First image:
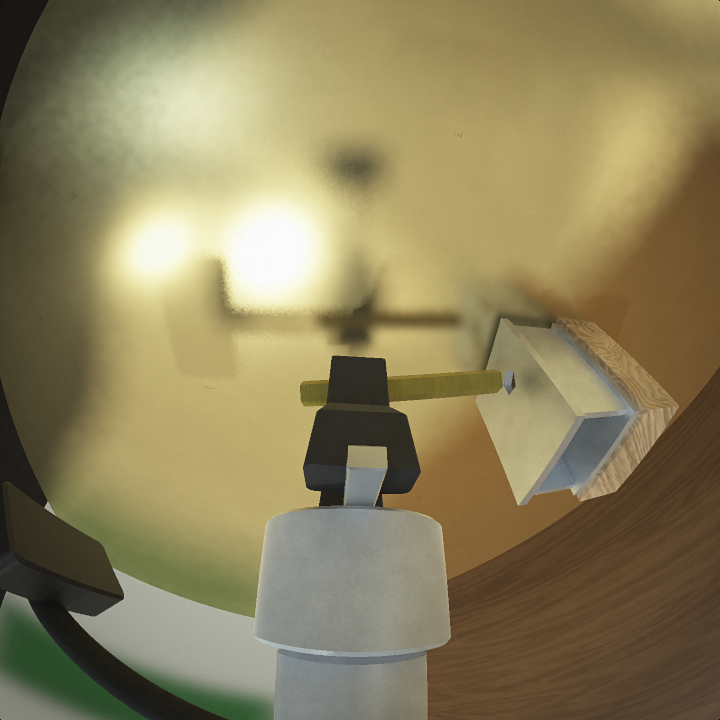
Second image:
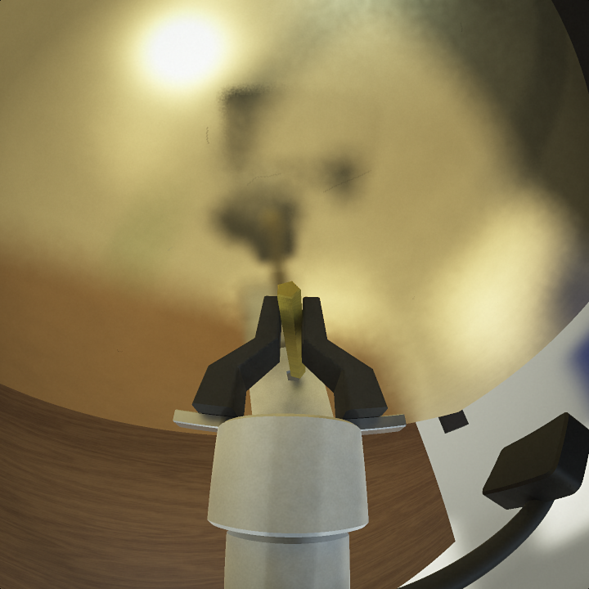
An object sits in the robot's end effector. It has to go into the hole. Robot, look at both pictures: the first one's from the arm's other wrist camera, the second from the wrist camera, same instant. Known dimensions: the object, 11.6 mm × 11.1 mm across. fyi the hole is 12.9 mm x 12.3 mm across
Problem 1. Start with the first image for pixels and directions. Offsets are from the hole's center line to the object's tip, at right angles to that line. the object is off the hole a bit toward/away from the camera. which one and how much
toward, 3 mm
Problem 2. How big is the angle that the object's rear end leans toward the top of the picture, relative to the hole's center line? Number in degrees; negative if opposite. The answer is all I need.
-5
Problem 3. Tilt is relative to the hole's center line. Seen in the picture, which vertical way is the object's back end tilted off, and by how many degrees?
Down, 5°
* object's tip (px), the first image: (498, 380)
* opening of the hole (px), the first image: (509, 381)
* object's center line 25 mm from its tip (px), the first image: (450, 384)
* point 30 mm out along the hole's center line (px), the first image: (455, 381)
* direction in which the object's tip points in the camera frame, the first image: [1.00, -0.05, 0.04]
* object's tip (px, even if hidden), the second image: (297, 372)
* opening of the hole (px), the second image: (294, 374)
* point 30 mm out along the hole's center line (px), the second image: (294, 355)
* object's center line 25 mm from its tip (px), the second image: (295, 357)
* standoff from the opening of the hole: 8 mm
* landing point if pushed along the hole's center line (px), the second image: (297, 377)
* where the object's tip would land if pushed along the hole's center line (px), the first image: (512, 380)
